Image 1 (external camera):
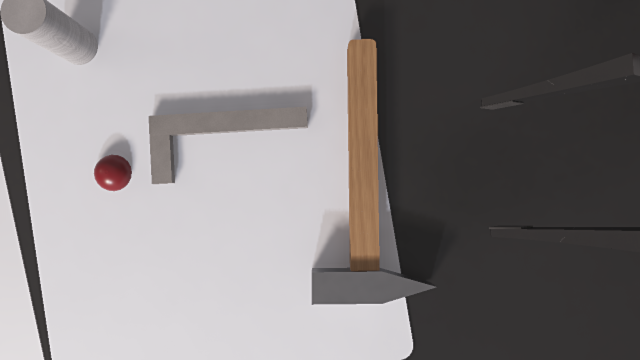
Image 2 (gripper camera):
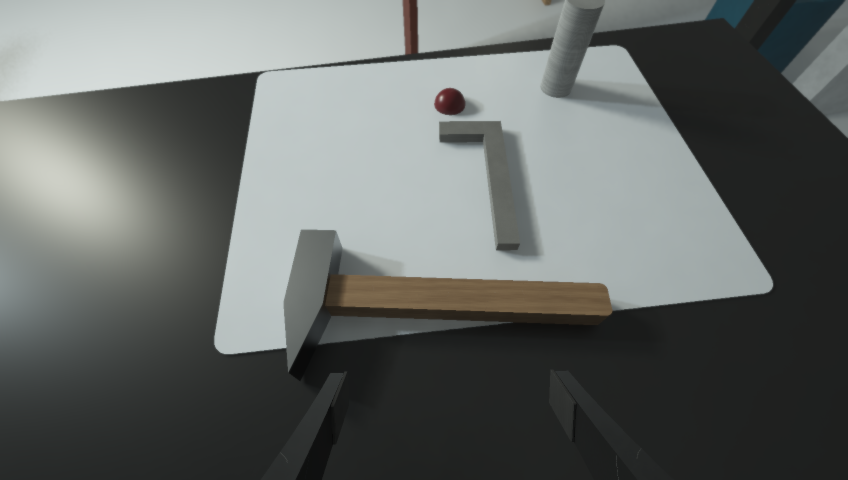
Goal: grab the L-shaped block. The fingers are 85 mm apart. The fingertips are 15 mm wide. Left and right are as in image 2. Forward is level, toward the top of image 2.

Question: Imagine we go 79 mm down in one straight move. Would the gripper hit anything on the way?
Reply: No
